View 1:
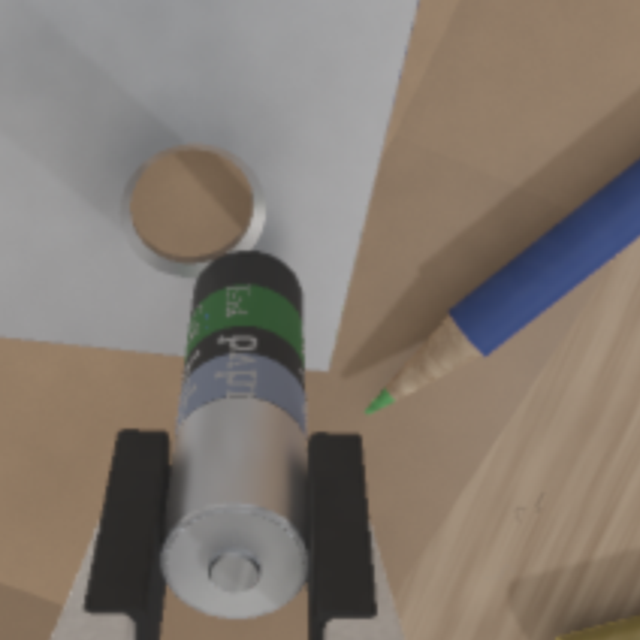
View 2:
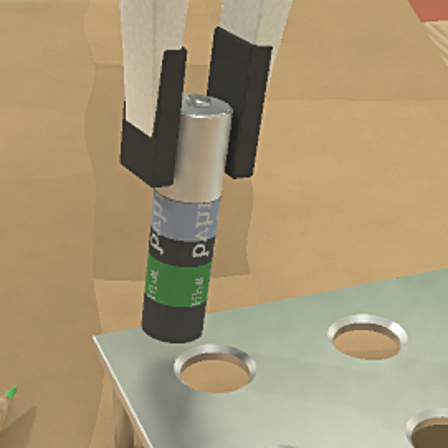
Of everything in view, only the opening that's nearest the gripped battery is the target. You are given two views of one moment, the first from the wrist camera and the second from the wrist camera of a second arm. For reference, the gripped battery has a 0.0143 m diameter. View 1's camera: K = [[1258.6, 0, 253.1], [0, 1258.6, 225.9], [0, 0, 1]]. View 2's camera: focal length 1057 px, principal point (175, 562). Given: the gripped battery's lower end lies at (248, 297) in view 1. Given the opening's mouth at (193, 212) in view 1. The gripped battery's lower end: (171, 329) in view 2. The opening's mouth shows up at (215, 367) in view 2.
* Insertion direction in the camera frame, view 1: [-0.12, -0.41, 0.90]
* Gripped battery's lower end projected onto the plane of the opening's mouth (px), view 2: (171, 355)
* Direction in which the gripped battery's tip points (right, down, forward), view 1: [0.02, -0.46, 0.89]
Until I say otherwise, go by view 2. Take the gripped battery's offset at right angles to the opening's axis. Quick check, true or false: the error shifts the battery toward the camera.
False
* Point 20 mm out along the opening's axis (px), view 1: (206, 281)
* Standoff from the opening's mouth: 7.2 mm
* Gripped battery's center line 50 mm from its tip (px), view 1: (234, 565)
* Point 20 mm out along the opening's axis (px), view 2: (218, 292)
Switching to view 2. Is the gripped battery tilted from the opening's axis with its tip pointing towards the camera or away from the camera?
Towards
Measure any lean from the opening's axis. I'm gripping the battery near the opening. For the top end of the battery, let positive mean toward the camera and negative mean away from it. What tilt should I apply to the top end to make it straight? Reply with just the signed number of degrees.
6
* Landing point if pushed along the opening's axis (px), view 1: (242, 272)
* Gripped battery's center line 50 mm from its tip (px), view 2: (197, 104)
